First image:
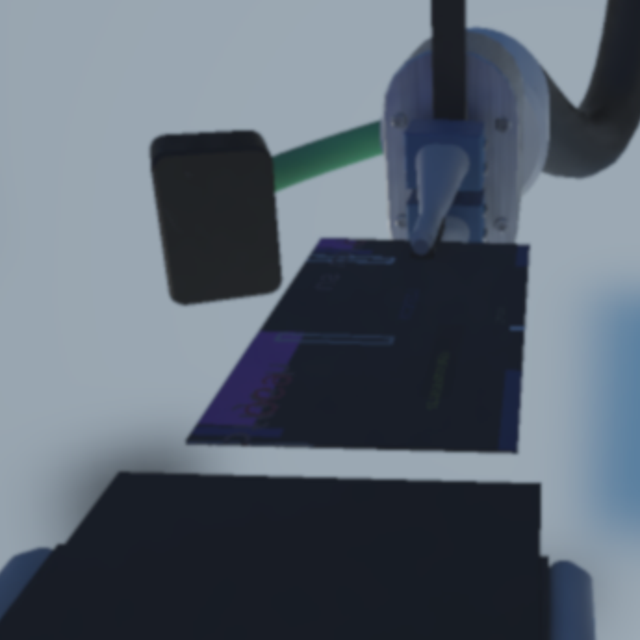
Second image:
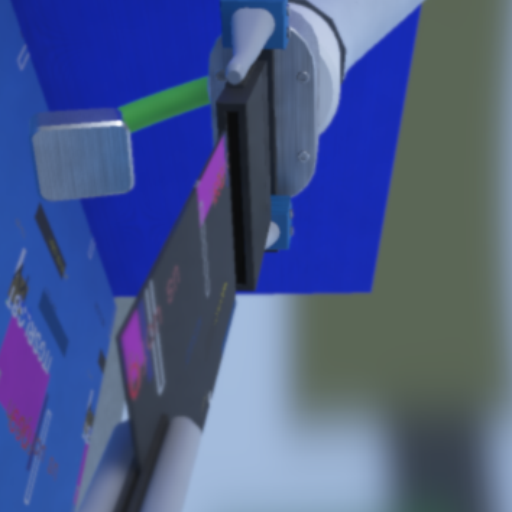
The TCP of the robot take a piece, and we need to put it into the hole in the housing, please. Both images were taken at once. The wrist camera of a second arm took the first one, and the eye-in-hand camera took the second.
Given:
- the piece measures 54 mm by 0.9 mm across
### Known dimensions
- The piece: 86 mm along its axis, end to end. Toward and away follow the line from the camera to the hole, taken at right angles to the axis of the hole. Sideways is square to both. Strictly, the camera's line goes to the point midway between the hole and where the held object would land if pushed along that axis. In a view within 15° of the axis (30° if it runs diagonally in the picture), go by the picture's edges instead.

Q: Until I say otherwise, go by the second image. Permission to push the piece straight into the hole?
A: Yes. It's lined up and straight, so slide it straight in.
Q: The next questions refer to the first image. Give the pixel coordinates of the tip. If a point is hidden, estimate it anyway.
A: x=352, y=448
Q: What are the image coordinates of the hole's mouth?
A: x=334, y=498
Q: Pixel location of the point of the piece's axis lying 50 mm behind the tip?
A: x=403, y=306
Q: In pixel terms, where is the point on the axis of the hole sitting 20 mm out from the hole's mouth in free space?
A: x=362, y=419
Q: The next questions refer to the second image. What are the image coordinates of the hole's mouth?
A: x=236, y=203
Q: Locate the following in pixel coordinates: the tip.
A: x=230, y=222
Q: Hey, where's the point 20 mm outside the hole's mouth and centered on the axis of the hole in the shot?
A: x=225, y=236
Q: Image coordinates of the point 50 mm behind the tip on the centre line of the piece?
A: x=191, y=335
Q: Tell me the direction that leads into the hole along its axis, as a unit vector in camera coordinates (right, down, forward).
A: [-0.01, -0.42, 0.91]
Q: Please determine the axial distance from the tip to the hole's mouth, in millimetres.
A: 12.1 mm
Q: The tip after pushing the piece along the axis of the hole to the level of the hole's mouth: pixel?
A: x=236, y=203
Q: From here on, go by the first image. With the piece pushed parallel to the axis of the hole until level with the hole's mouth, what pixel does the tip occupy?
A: x=334, y=498
